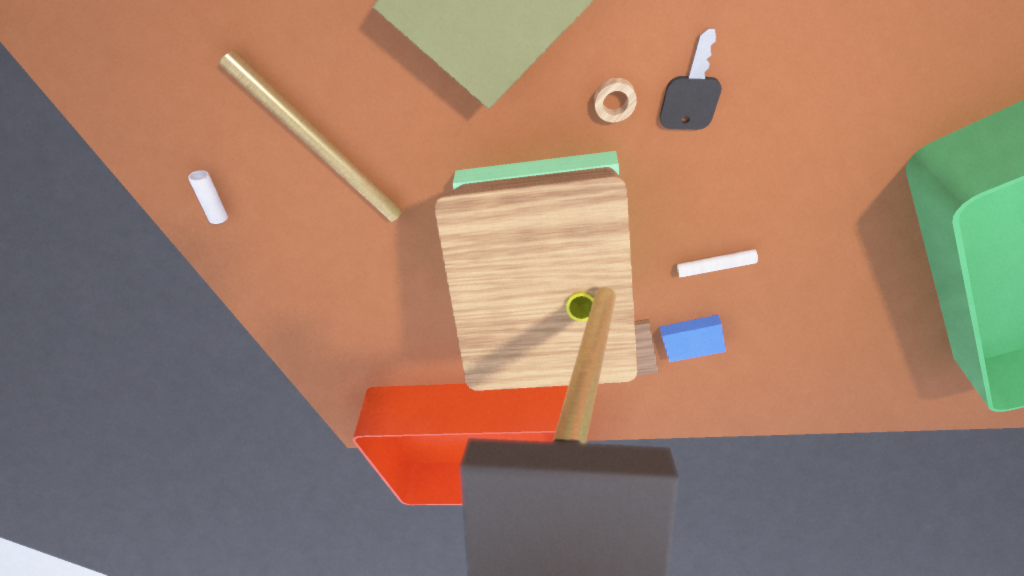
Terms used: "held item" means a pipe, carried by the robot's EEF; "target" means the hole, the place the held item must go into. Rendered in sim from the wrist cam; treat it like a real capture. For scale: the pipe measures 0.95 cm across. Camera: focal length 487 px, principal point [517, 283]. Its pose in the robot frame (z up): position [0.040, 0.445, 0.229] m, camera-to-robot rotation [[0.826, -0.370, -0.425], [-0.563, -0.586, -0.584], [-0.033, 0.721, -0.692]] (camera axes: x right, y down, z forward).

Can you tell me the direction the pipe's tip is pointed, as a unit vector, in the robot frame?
[0.03, -0.38, -0.93]

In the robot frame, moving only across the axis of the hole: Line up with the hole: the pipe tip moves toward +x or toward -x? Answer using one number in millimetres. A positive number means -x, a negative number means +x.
12.2

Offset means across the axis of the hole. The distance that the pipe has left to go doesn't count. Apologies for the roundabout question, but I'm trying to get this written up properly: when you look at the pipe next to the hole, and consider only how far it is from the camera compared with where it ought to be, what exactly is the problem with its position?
It's too close to the camera

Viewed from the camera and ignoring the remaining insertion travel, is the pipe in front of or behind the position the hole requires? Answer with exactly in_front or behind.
in_front

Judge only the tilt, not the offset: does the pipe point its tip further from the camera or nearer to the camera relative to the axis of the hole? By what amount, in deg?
8 degrees nearer

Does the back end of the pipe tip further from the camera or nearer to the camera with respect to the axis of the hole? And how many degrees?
8 degrees further

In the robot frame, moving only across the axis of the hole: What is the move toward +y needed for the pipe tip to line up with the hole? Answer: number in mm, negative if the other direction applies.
0.0

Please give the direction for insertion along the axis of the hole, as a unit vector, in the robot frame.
[-0.20, -0.42, -0.89]

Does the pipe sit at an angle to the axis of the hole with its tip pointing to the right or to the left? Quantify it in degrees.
11 degrees right

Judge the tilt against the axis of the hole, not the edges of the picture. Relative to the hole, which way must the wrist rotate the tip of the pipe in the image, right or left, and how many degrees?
Left, 11 degrees
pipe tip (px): [605, 296]
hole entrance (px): [581, 307]
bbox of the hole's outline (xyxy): [569, 296, 593, 318]
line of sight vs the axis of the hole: 22 degrees
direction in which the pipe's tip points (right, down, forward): [0.27, -0.46, 0.85]
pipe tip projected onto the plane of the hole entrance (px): [604, 293]
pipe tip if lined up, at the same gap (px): [581, 310]
